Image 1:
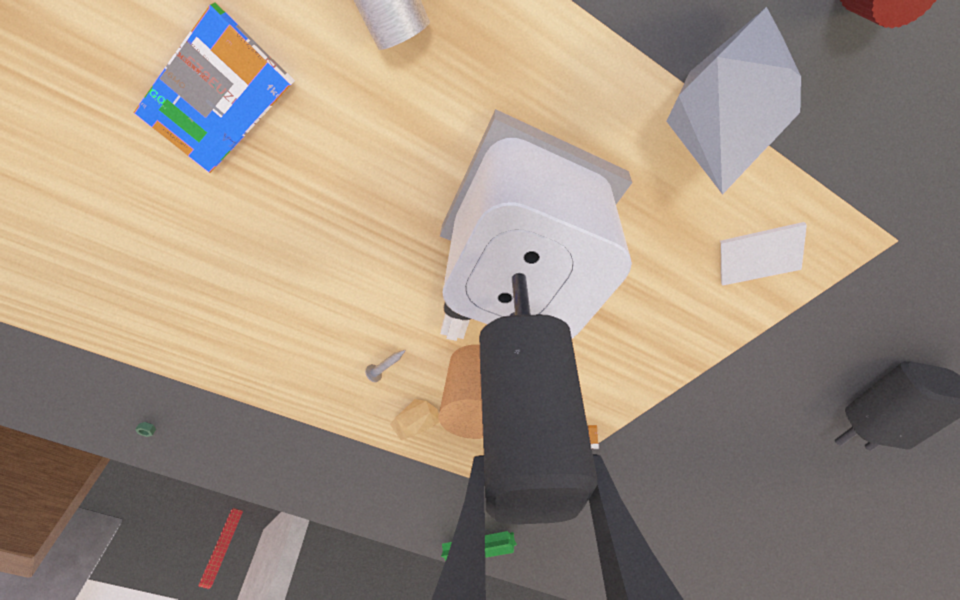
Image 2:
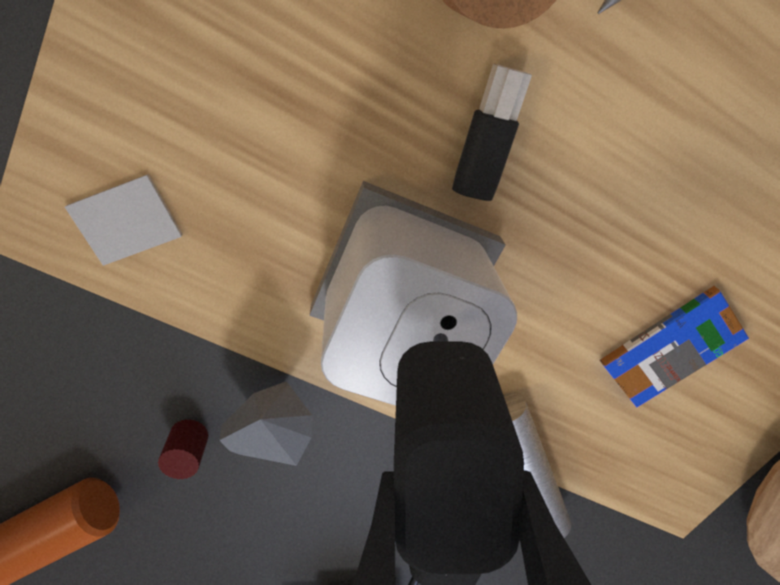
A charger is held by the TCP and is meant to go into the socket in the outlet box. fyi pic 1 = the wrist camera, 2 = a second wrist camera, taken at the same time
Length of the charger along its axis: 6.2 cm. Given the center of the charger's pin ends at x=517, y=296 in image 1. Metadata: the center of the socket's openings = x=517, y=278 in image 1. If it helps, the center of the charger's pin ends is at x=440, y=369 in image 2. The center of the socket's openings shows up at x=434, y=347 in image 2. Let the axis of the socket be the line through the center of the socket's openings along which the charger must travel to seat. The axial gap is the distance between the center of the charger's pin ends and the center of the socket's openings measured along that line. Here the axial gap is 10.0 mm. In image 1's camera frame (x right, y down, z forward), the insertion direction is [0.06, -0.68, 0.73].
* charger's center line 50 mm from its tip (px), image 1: x=533, y=457
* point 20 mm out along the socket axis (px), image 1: x=517, y=322
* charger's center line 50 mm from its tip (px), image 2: x=453, y=472
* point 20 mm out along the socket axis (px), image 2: x=444, y=387
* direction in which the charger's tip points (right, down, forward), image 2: [0.03, -0.30, 0.95]
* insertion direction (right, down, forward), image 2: [-0.06, -0.46, 0.89]
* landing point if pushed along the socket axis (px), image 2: x=435, y=351
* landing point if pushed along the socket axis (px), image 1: x=517, y=275
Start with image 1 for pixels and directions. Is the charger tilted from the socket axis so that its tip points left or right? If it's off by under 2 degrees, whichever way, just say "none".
left
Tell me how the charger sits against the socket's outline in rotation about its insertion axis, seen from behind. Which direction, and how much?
Counterclockwise, 24 degrees
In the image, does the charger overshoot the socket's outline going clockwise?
No.
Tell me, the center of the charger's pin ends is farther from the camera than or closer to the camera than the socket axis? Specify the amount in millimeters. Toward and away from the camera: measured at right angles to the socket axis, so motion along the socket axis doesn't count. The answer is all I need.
closer, 1.3 mm
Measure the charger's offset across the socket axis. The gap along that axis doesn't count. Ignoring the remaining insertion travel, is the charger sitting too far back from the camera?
No.
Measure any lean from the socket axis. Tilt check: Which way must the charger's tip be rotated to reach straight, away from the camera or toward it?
The tip must be rotated 10° away from the camera.
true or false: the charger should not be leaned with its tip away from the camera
false
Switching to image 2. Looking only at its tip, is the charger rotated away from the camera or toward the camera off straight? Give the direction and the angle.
Away from the camera, 11°
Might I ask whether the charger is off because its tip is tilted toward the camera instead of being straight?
No
